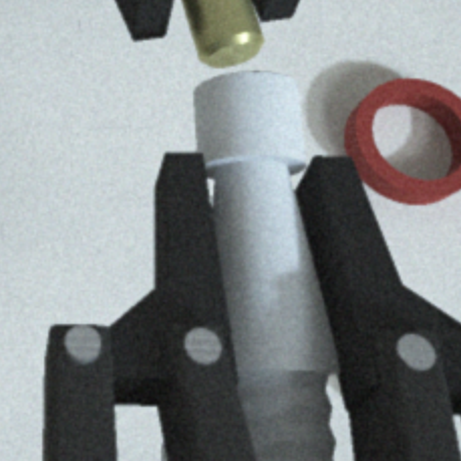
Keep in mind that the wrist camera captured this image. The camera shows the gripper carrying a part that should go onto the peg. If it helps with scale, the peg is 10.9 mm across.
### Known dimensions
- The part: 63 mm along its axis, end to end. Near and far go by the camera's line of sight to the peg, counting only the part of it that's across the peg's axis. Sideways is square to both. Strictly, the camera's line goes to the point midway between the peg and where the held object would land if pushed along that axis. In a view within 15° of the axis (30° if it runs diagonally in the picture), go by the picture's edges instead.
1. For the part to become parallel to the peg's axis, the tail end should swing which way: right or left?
right
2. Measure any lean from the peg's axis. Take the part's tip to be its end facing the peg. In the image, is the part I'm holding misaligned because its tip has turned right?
Yes
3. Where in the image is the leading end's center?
(244, 88)
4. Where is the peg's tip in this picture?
(233, 55)
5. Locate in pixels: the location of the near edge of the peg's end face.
(230, 45)
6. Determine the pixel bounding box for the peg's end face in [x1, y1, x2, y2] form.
[206, 42, 259, 68]
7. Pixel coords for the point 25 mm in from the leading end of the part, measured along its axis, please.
(257, 243)
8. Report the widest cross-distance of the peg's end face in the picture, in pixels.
55
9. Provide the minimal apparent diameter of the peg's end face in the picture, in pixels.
21
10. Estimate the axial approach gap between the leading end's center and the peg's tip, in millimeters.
6
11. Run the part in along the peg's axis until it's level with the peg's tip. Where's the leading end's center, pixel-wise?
(233, 54)
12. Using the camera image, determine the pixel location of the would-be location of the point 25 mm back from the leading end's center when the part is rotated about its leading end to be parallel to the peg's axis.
(292, 238)
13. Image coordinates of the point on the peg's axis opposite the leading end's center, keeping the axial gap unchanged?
(244, 89)
